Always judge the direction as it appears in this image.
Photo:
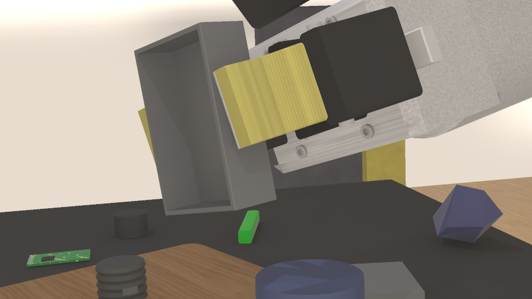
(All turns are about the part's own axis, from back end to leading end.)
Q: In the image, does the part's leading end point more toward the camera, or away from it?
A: toward
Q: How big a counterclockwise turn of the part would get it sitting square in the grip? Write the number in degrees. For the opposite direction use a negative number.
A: 5.6
